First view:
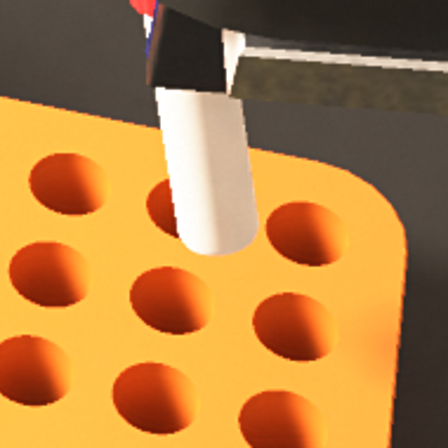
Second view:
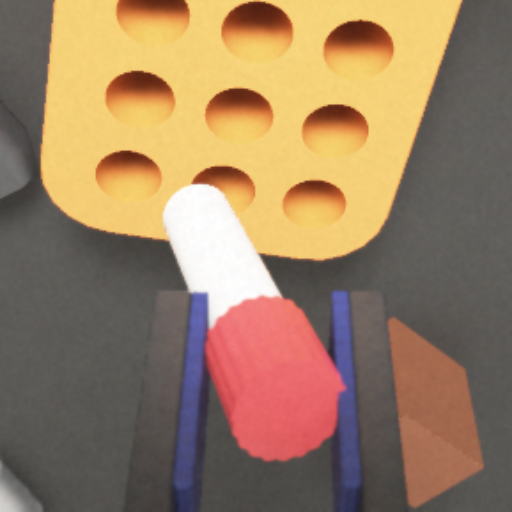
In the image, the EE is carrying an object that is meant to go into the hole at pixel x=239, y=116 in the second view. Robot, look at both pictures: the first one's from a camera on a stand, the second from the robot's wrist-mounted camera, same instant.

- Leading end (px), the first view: [220, 235]
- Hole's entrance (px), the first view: [172, 300]
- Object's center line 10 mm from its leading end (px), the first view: [208, 158]
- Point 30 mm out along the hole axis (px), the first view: [208, 127]
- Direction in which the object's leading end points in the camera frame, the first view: [0.20, 0.90, 0.39]
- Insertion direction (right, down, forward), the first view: [-0.03, 0.75, 0.66]
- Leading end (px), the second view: [195, 212]
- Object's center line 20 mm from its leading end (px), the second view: [231, 289]
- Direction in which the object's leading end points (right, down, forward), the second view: [-0.33, -0.32, 0.89]
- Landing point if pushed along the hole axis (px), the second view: [204, 130]
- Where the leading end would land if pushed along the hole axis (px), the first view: [197, 337]

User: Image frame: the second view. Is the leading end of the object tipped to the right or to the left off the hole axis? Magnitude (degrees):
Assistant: 15° left

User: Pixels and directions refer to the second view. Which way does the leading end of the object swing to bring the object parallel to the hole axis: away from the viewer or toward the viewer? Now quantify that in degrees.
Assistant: 16° toward

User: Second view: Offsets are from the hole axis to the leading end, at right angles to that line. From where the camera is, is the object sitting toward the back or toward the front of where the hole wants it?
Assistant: back

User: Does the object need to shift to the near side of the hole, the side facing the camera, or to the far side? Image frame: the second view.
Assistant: near

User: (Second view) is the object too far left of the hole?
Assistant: yes

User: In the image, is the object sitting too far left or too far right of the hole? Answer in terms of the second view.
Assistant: Left

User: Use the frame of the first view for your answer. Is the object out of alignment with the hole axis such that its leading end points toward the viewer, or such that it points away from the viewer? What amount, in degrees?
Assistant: 13° toward

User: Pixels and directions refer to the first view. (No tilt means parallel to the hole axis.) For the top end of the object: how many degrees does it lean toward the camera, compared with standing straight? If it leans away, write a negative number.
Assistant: -13°
